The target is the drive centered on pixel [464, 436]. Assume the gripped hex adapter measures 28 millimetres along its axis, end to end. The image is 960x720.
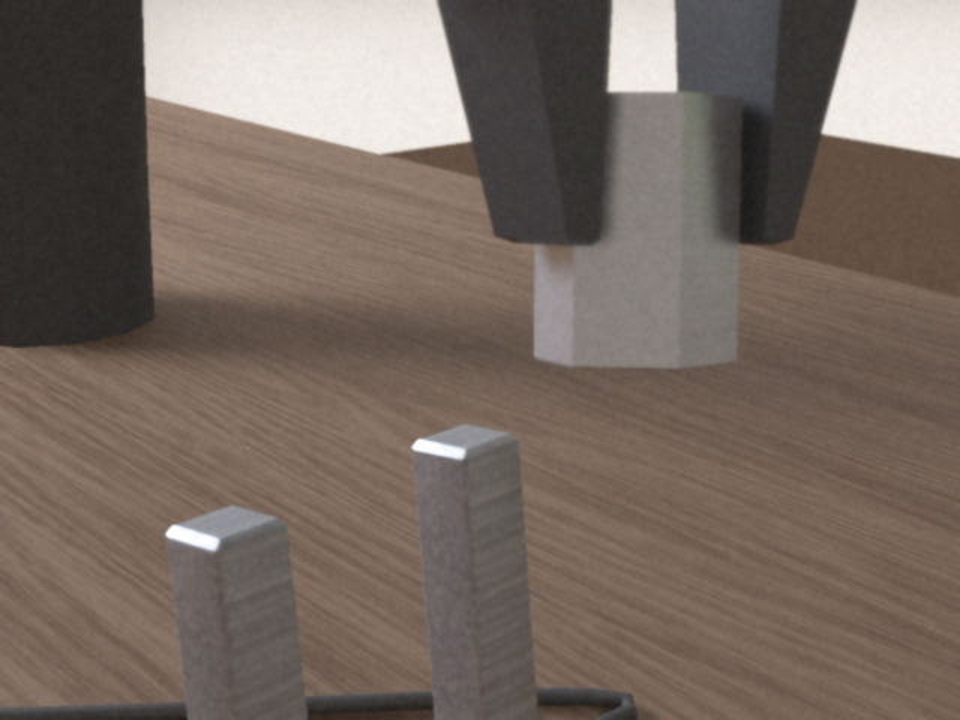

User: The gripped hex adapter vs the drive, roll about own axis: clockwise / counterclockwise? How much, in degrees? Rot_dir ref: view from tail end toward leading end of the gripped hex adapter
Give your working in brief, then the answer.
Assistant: Across its leading end, its midline runs from [564, 356] to [708, 367]
Matched to the drive, that would run from [568, 356] to [704, 368]
So it's rolled about 4° counterclockwise
Final answer: 4° counterclockwise

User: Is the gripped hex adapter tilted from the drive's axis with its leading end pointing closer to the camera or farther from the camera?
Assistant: closer

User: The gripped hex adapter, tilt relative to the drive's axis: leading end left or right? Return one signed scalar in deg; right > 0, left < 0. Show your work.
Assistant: Leading end at [634, 361]
20 mm back along its center line: [636, 174]
If it were straight, that would be at [624, 176]
The difference has a component of 14.1 px right
At about 9.51 px/mm, that's 14.1 / 9.51 = 1.5 mm
Its tail end leans asin(1.5 / 20) = 4° that way, so its leading end points left
Final answer: -4

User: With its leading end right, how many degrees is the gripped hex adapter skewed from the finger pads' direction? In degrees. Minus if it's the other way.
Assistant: 0

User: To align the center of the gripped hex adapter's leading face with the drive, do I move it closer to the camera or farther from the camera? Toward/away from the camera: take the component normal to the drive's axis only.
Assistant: farther

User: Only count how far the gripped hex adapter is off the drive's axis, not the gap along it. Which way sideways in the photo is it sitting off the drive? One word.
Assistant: right

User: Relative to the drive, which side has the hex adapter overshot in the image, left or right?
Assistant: Right
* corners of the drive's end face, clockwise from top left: [417, 440], [464, 423], [511, 433], [465, 450]
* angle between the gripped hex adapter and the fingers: 0°
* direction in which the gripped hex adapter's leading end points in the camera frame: [-0.01, 1.00, 0.09]
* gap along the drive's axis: 12.5 mm
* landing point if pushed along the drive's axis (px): [639, 473]
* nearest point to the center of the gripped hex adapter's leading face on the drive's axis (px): [457, 335]
